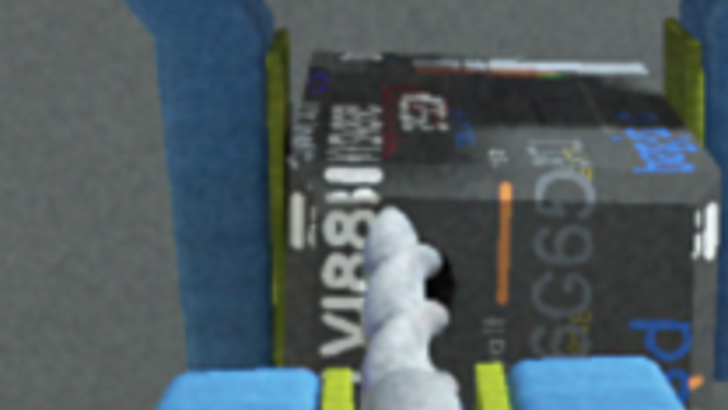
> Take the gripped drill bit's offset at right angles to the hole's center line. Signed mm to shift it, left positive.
-0.8 mm

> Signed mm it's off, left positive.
0.8 mm

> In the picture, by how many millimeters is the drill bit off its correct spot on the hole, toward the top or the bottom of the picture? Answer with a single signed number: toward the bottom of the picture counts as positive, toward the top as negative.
-3.9 mm

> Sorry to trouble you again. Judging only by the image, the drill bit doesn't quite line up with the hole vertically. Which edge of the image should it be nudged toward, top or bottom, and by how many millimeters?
Bottom, 3.9 mm

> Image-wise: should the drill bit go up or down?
Down
